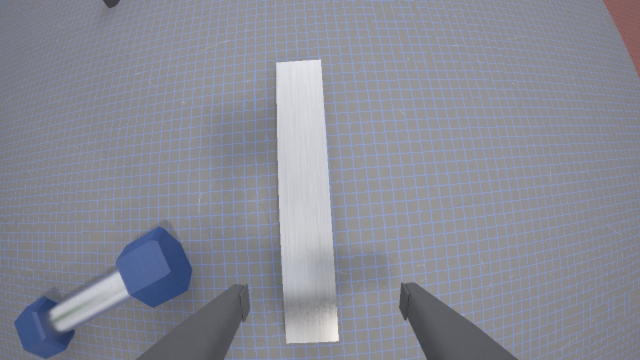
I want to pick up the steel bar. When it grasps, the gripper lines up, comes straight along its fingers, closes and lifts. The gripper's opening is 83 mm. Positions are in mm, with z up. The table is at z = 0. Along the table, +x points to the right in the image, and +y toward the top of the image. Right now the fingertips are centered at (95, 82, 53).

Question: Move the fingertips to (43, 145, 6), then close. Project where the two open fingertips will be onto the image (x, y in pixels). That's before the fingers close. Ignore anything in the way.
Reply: (197, 197) and (309, 197)

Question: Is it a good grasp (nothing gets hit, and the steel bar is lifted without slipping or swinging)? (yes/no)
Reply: no
